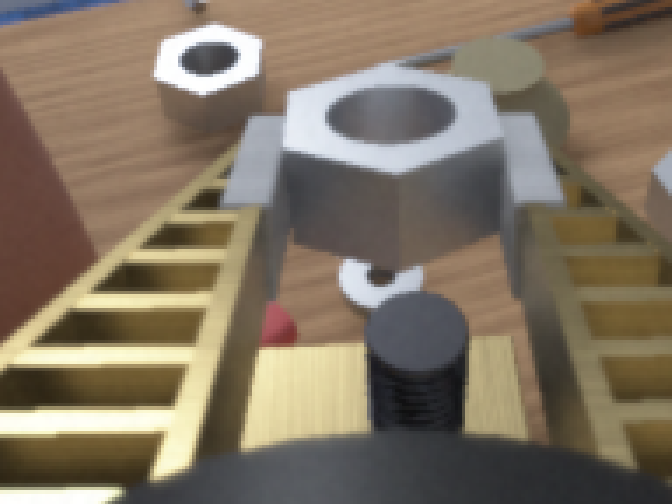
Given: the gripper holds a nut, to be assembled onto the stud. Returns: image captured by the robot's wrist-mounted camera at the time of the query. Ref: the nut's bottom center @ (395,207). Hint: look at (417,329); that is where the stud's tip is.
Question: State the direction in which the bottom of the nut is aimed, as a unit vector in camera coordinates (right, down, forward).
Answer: [0.02, 0.88, 0.47]
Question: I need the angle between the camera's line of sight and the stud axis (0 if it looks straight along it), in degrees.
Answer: 37°
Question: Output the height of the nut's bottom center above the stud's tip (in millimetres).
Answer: 32.3 mm
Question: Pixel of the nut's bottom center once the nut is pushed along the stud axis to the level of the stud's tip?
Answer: (397,330)
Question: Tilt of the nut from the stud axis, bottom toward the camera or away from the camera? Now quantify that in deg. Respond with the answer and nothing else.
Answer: toward, 13°
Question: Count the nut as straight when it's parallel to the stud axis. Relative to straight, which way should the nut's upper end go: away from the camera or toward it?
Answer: Its upper end should go toward the camera.
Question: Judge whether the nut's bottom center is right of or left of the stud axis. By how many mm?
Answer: left, 3.7 mm
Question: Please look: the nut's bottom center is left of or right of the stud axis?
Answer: left
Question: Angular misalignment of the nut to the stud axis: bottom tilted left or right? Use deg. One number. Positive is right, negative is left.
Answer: 1
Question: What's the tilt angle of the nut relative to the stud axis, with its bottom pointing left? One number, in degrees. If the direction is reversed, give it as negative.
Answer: -1
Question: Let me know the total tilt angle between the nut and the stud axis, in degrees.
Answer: 13°
